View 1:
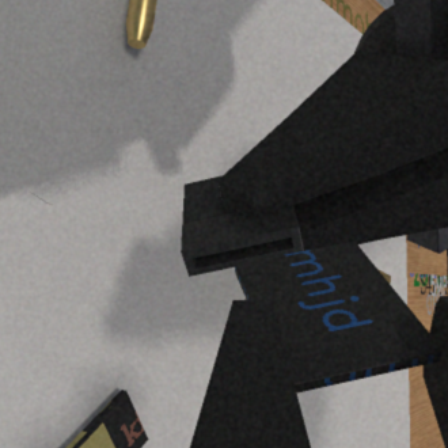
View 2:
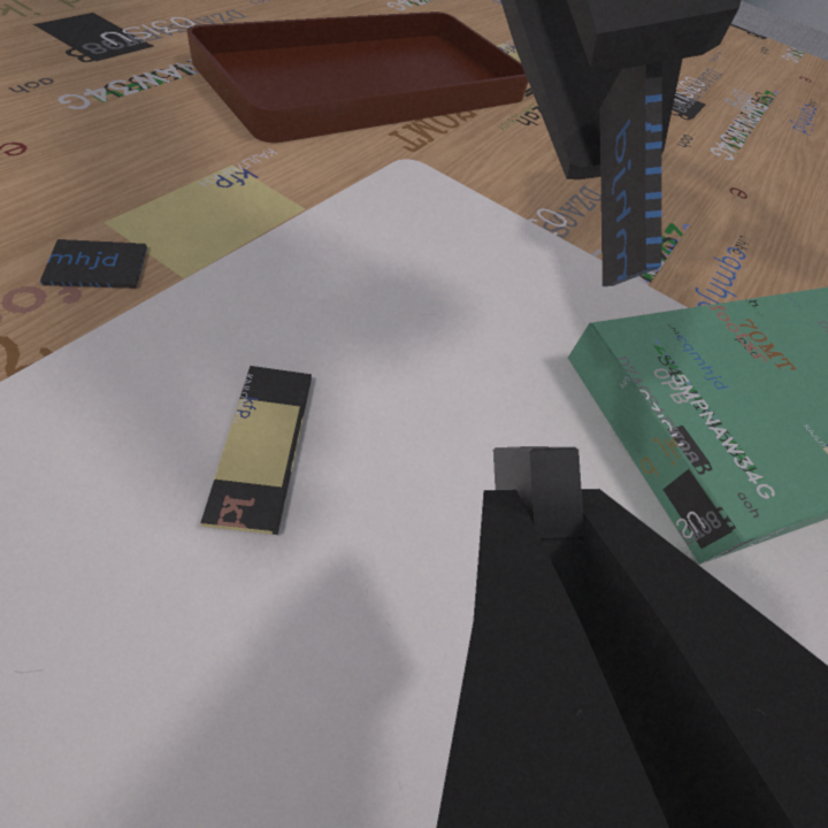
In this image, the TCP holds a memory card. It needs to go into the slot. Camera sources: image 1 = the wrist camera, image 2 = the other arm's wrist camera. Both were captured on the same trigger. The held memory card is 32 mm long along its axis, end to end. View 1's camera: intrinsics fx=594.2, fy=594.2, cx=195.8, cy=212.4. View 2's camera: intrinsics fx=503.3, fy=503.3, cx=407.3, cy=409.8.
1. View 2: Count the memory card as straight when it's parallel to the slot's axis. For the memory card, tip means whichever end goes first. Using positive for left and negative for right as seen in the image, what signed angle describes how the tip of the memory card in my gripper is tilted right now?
2°
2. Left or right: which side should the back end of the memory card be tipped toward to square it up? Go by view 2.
Left
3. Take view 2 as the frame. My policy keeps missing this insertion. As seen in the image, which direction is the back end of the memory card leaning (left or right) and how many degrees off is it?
Right, 2 degrees
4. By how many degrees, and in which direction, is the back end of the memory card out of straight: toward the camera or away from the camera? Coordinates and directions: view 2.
11°, toward the camera
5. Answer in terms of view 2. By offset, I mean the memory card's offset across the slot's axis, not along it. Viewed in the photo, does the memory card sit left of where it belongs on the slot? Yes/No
No
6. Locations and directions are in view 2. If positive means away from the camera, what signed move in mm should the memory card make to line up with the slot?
+6.0 mm
